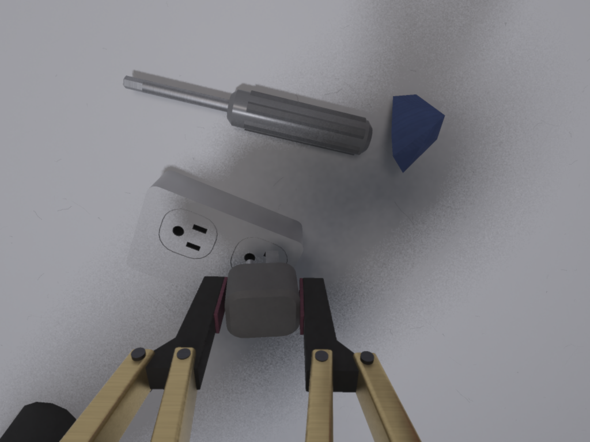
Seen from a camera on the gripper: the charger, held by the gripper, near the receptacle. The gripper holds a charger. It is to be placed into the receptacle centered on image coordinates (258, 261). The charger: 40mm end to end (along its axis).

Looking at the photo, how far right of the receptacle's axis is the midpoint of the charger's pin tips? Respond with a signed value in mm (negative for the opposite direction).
1.7
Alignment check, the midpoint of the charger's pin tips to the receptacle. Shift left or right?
Left
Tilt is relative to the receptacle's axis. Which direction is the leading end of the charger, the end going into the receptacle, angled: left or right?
left
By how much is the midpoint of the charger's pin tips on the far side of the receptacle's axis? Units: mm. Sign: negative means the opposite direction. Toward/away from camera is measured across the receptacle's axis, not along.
-17.8
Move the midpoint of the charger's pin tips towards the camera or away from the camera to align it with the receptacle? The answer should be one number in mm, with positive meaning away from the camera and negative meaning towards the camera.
17.8
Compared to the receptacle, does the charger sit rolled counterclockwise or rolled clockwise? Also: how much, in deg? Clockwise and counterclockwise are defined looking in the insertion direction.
Counterclockwise, 23.2°
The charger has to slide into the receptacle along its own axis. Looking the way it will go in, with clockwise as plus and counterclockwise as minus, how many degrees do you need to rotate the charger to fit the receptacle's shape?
+23.2°
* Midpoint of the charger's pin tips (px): (261, 262)
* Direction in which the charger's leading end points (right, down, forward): [-0.08, -0.47, 0.88]
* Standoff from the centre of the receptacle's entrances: 28.1 mm
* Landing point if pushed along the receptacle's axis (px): (265, 236)
